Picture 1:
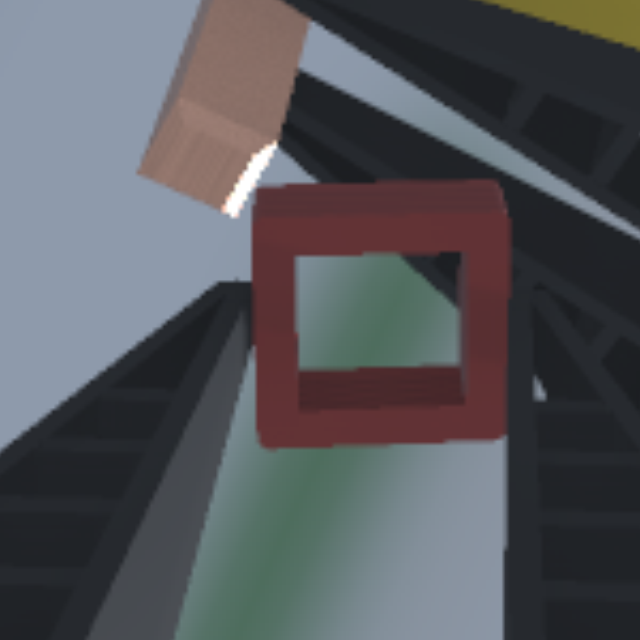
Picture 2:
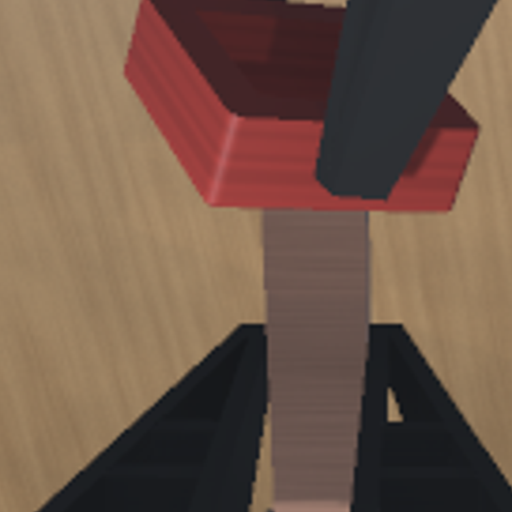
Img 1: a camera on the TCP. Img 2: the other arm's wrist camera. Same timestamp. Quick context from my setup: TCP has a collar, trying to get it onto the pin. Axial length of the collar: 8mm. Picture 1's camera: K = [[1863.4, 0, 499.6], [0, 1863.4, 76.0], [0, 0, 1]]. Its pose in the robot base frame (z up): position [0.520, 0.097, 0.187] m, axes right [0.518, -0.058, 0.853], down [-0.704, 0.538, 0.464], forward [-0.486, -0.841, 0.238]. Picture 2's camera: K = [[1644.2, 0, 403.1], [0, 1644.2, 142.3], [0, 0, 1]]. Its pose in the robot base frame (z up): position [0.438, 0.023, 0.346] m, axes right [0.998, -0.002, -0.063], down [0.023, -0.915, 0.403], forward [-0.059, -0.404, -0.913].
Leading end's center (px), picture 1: (378, 294)
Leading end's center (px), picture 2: (284, 141)
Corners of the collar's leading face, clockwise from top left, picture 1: (253, 183), (500, 178), (497, 398), (259, 406)
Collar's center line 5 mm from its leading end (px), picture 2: (300, 86)

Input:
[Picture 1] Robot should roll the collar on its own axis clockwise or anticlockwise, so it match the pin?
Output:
clockwise

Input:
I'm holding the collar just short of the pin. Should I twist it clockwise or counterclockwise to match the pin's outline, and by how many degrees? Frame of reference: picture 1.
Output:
Clockwise, 27 degrees.
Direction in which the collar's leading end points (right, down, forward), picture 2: [-0.29, 0.87, 0.41]
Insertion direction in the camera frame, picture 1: [0.05, -0.54, 0.84]

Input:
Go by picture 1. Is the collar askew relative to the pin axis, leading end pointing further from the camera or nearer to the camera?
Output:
Further
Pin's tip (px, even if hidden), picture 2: (314, 107)
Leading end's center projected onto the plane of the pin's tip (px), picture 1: (384, 260)
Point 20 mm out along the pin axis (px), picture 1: (156, 315)
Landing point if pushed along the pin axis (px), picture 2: (285, 194)
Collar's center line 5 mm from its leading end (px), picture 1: (380, 318)
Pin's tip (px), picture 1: (203, 167)

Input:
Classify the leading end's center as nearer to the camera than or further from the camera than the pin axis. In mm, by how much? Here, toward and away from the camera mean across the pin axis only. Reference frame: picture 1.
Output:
Further, 5.6 mm

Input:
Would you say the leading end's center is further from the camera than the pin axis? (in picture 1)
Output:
Yes

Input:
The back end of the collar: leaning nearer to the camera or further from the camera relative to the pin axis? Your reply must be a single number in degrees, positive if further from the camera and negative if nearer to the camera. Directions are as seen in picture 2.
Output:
-2

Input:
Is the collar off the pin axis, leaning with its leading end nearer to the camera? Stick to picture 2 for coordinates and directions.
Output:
No

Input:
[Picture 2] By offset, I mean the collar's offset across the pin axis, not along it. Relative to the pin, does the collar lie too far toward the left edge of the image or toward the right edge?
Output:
It lies too far toward the left edge.
